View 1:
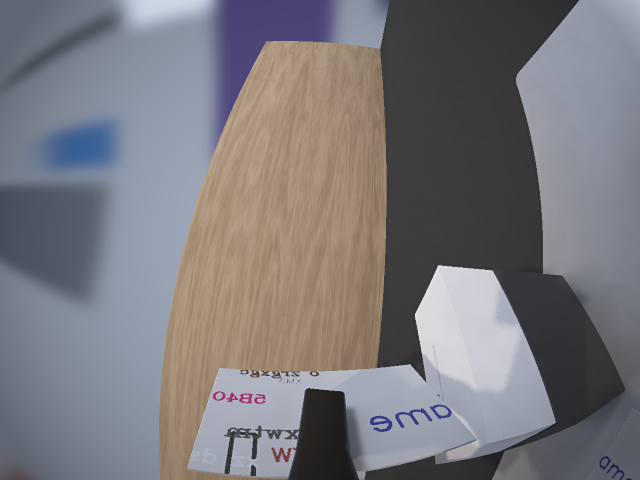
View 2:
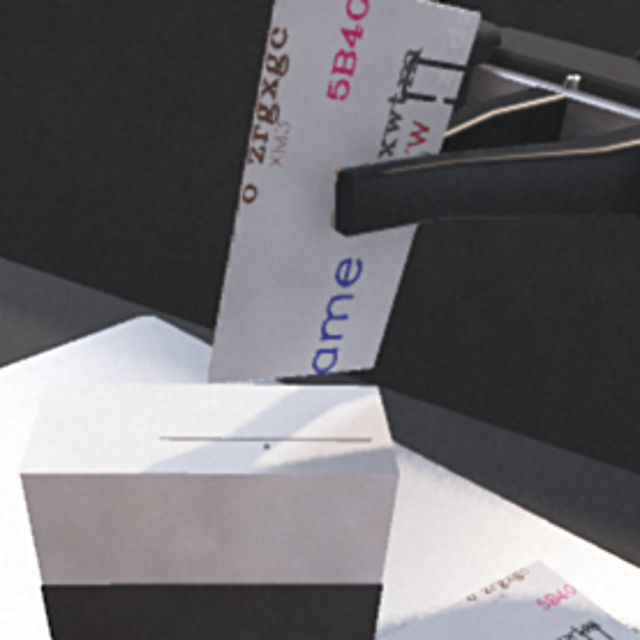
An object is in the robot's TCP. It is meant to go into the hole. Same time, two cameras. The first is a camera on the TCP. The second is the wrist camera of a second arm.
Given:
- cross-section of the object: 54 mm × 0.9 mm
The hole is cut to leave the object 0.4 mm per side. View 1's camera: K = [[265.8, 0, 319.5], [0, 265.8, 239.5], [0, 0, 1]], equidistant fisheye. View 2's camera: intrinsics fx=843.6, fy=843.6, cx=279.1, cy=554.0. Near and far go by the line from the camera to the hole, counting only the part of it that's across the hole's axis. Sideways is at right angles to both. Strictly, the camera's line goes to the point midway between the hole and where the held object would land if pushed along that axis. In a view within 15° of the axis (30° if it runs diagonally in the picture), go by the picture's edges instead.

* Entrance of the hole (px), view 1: x=441, y=393
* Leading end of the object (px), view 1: x=438, y=397
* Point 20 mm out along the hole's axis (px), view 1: x=401, y=394
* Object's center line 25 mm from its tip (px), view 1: x=380, y=408
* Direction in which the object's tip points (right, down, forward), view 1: [0.99, 0.05, 0.15]
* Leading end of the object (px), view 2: x=294, y=375
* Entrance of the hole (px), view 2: x=266, y=439
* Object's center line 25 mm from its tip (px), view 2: x=317, y=283
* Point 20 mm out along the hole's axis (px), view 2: x=268, y=369
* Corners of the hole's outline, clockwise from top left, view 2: x=161, y=436, x=369, y=438, x=370, y=442, x=161, y=440
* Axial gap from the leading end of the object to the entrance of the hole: 10 mm
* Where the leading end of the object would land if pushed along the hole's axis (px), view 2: x=292, y=408
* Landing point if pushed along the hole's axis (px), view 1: x=460, y=395
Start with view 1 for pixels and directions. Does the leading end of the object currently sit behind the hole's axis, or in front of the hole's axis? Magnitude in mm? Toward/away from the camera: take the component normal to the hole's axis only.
17 mm in front
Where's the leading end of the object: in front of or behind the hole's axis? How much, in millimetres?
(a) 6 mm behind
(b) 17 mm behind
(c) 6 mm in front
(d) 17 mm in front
d
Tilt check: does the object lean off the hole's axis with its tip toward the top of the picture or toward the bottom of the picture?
Up
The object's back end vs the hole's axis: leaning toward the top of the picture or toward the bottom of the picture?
Down
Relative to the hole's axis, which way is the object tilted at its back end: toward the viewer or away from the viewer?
Toward
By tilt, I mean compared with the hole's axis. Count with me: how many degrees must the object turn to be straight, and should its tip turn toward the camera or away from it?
7 degrees, toward the camera.
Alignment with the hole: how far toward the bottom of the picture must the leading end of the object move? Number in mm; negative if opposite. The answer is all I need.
-2
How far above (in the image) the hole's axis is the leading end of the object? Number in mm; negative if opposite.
-2
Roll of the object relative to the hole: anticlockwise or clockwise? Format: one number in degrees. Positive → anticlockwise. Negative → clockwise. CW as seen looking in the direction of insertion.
31
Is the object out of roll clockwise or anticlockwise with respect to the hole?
Anticlockwise
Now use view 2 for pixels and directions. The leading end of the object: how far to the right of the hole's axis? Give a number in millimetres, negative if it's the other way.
7
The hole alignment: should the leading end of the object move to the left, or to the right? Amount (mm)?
7 mm left
